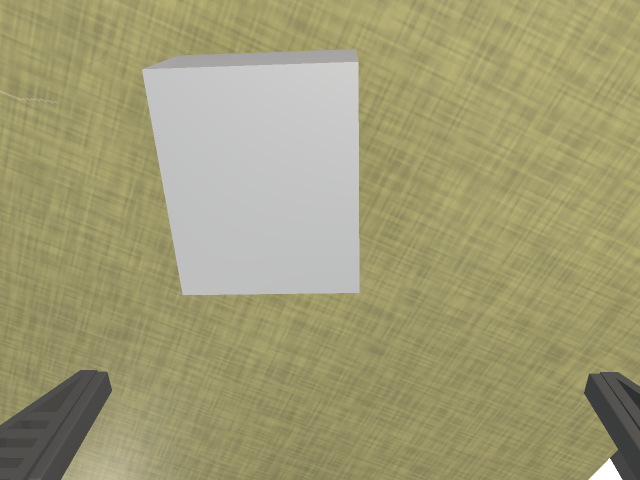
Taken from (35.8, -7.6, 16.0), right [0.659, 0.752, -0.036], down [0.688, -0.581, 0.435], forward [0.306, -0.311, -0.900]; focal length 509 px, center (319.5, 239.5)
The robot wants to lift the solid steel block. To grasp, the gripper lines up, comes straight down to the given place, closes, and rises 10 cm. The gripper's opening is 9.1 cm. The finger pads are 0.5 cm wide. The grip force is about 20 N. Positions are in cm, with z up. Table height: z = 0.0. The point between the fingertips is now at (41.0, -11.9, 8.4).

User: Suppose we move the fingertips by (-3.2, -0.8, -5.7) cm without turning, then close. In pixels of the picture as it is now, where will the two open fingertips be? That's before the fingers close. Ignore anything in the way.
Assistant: (86, 189) and (410, 185)

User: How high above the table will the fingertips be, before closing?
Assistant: 2.7 cm

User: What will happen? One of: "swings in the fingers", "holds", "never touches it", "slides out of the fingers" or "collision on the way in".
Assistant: holds

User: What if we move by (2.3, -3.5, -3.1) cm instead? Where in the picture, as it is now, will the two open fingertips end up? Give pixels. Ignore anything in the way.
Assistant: (142, 416) and (463, 419)

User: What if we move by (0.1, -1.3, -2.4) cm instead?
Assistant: (119, 342) and (493, 343)
